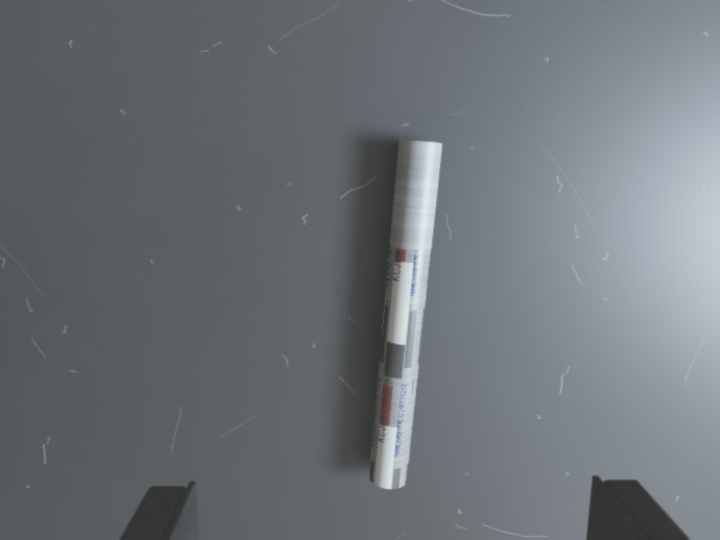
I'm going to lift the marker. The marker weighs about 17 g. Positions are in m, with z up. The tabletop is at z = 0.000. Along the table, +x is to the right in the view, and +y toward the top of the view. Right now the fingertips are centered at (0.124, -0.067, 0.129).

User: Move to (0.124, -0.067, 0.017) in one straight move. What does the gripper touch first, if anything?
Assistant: Nothing

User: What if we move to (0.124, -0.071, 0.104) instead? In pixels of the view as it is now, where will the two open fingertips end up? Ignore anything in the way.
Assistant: (225, 472) and (542, 467)

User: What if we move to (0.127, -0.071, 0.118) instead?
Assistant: (225, 506) and (576, 500)
